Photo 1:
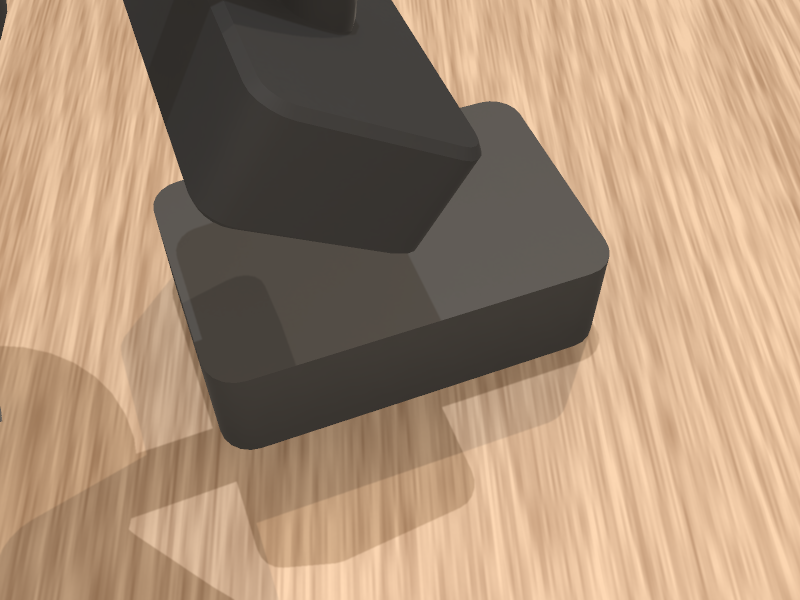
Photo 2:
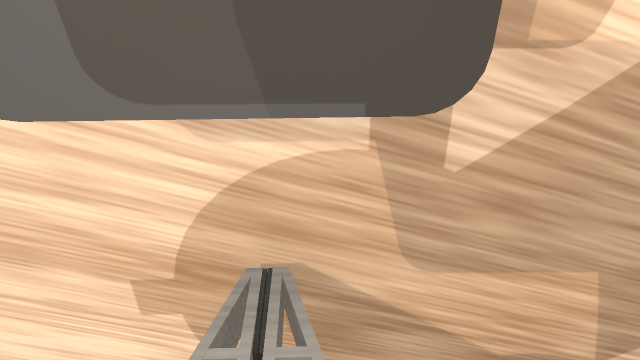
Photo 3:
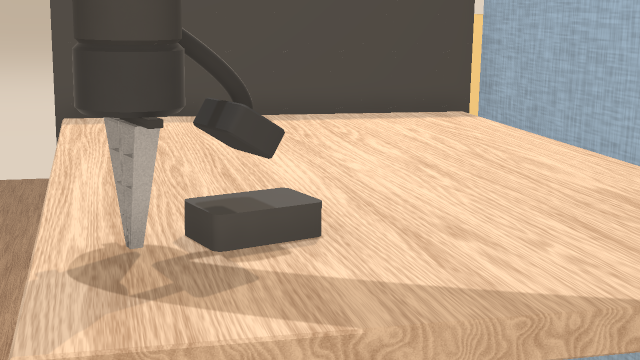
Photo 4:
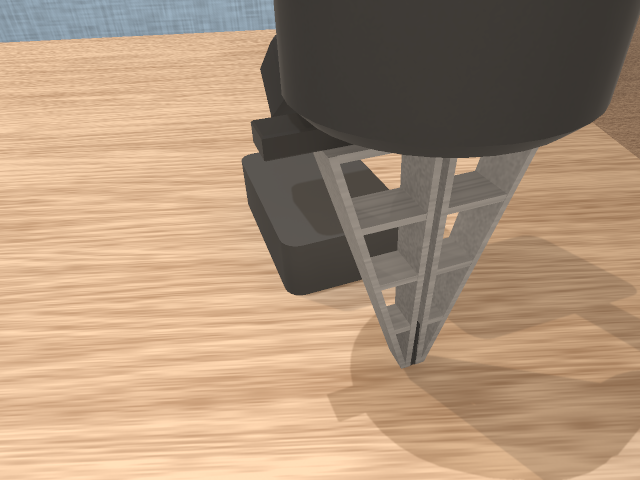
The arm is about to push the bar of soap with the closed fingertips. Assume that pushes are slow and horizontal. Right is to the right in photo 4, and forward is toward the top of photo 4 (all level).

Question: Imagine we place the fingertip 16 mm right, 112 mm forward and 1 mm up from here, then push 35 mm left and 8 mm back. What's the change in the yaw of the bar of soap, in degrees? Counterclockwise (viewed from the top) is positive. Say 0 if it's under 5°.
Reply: 7
